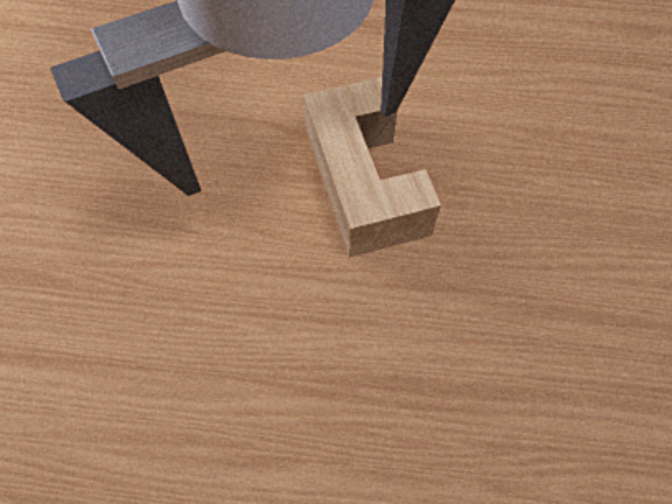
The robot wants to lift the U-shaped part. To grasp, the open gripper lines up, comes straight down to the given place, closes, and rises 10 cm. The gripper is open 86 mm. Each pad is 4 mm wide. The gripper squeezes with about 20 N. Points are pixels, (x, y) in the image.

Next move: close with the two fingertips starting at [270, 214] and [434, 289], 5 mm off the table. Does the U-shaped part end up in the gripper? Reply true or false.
false
